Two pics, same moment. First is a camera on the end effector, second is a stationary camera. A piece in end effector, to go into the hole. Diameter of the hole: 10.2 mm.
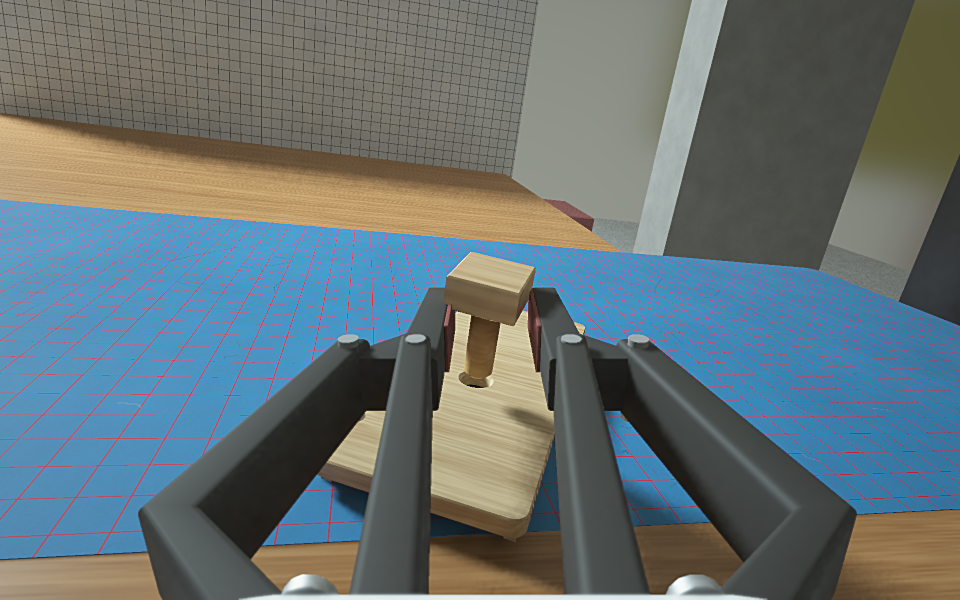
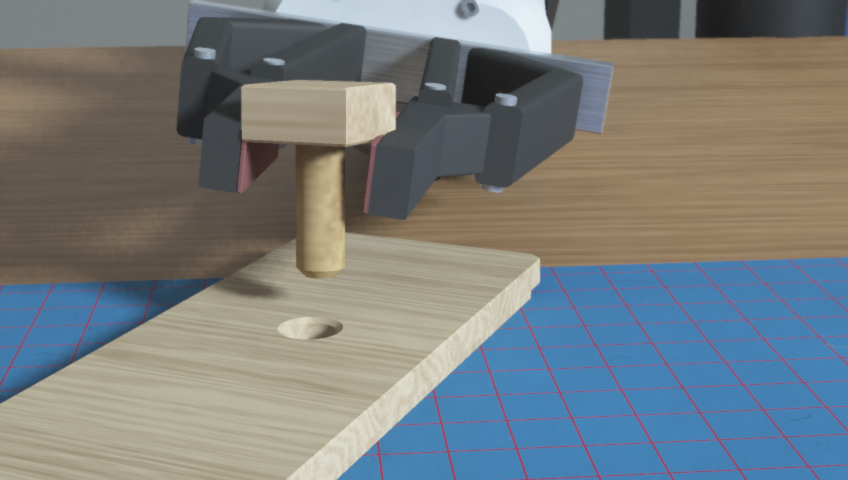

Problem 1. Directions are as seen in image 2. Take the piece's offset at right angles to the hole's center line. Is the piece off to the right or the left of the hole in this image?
The right
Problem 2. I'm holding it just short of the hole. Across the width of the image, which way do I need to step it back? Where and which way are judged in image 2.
To the left.
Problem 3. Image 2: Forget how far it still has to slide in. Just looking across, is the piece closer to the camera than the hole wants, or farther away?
farther away
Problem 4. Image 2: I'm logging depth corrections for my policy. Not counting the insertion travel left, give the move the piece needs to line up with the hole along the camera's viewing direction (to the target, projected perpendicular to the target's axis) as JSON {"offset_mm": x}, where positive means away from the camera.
{"offset_mm": -9}
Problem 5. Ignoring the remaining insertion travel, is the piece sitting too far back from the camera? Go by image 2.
Yes.
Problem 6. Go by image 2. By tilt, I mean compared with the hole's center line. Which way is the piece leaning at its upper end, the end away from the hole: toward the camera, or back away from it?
Back away from it
